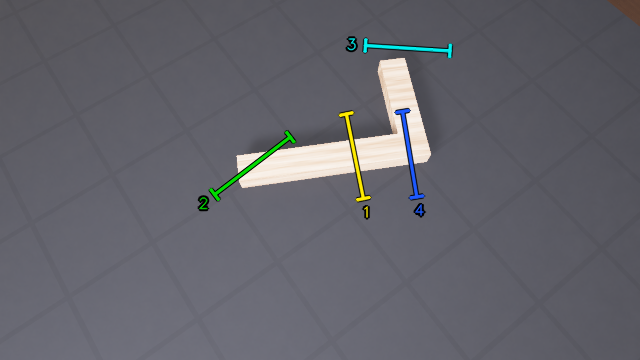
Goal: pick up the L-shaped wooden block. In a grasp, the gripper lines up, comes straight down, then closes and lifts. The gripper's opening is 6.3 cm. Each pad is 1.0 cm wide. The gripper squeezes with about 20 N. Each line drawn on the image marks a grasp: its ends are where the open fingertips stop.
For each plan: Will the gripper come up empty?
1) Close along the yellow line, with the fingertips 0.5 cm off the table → No.
